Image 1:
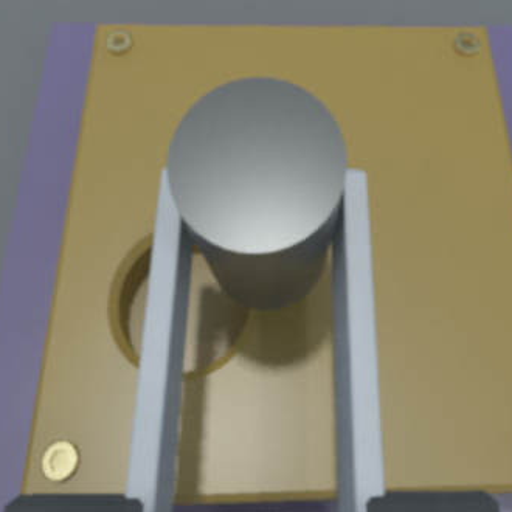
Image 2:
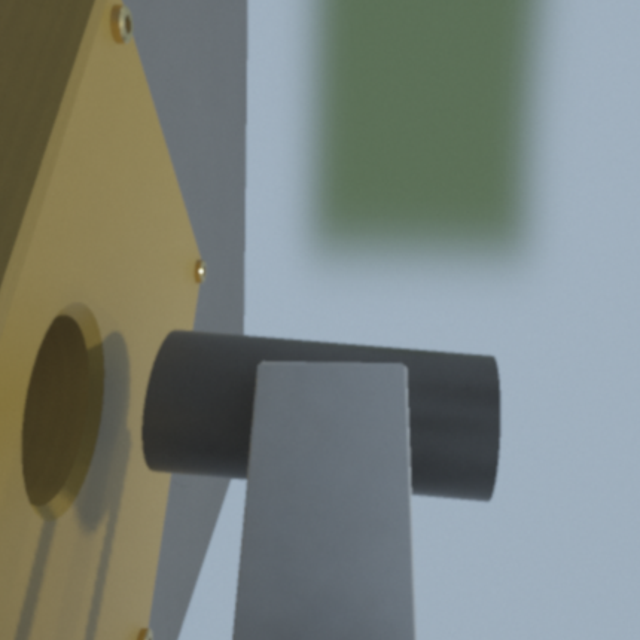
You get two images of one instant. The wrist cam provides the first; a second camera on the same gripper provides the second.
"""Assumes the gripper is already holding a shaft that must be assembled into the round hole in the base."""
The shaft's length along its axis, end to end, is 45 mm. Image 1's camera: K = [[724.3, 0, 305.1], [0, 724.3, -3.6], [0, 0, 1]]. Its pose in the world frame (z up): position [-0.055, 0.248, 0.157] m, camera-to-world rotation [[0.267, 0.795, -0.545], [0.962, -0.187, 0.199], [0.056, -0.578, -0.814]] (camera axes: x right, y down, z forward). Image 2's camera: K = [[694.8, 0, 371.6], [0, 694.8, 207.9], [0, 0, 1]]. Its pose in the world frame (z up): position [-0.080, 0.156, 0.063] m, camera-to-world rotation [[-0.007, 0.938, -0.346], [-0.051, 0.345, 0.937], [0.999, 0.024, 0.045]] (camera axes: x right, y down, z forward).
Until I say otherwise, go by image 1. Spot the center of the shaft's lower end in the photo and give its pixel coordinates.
(268, 245)
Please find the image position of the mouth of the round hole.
(184, 296)
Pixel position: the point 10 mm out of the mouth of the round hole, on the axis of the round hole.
(179, 281)
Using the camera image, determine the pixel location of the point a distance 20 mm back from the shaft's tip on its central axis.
(264, 215)
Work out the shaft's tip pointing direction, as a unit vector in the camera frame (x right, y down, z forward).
[-0.02, 0.50, 0.86]
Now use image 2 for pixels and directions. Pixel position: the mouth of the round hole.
(69, 407)
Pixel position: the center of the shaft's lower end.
(167, 398)
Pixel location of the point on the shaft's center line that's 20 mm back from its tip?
(309, 411)
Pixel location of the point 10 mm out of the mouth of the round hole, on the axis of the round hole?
(154, 407)
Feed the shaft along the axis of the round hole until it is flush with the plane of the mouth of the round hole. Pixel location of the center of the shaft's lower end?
(109, 398)
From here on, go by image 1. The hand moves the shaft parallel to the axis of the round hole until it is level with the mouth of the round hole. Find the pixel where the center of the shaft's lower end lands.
(267, 259)
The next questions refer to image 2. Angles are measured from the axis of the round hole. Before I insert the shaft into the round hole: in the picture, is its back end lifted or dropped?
Dropped
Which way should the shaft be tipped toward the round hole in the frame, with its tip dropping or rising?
dropping
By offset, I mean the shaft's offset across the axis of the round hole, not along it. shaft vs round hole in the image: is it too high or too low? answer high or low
high
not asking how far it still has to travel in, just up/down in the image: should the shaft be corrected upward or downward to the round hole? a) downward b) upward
a
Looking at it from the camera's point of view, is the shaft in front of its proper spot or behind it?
behind
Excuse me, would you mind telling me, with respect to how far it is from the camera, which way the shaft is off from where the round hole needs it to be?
Too far from the camera
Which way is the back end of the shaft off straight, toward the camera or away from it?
Toward the camera, by 4°.
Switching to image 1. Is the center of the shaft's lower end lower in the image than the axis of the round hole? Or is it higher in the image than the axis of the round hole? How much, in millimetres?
6 mm higher
